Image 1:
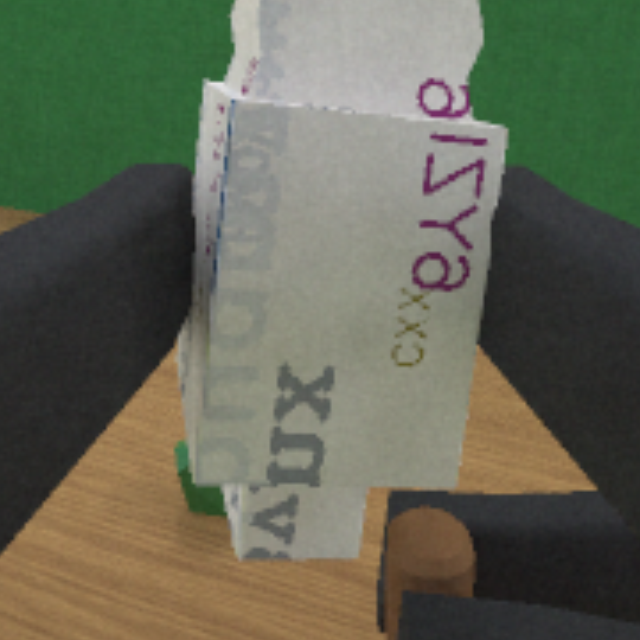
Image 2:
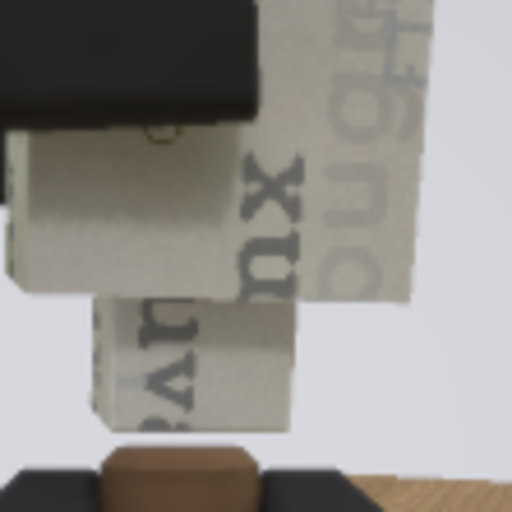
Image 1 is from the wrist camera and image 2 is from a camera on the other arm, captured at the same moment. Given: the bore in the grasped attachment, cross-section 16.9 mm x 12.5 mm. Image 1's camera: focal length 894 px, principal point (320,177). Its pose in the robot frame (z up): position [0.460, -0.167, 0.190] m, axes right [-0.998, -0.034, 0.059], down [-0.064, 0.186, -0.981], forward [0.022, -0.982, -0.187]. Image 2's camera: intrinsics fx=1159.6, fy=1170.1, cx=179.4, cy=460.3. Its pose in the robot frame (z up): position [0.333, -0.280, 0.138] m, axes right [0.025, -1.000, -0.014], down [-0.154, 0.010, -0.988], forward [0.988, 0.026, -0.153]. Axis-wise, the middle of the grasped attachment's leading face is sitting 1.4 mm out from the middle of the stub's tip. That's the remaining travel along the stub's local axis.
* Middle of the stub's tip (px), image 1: (430,532)
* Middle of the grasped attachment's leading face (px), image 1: (285,518)
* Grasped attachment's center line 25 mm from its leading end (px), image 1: (307,340)
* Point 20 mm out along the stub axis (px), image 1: (433,391)
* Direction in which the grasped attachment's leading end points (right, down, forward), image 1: [-0.12, 0.98, 0.13]
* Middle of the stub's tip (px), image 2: (179,447)
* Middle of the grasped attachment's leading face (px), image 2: (186,420)
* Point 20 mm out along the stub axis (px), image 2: (179,237)
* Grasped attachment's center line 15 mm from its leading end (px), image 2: (192,286)
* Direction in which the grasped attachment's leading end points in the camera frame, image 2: [-0.04, 0.98, 0.21]
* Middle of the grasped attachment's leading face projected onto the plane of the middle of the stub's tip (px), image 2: (186,433)
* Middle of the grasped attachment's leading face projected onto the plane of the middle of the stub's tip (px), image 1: (285,528)

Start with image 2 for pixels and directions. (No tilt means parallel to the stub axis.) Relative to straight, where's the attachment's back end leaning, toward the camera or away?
It's leaning toward the camera.

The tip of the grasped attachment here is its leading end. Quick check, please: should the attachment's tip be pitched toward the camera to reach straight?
Yes

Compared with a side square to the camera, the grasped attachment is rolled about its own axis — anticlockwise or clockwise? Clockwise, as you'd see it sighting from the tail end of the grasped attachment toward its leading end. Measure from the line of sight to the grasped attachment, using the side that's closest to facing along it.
Anticlockwise

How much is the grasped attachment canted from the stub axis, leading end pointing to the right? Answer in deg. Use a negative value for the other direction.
-2

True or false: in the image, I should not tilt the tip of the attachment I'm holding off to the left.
True

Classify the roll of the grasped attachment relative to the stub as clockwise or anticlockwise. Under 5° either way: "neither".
Anticlockwise

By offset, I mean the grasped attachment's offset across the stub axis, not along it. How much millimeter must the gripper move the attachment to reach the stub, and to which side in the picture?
1 mm to the left

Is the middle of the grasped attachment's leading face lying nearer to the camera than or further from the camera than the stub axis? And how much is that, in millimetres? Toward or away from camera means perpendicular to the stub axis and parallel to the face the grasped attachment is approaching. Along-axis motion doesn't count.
Further, 19 mm

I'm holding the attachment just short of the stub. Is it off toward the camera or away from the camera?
It's off away from the camera.

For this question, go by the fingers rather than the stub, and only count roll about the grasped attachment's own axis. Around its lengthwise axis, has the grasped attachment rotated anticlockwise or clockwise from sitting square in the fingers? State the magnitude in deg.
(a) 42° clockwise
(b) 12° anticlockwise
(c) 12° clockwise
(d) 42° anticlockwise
b

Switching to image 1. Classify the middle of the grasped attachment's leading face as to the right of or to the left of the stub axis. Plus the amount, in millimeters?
Left, 19 mm

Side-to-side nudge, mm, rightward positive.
19 mm
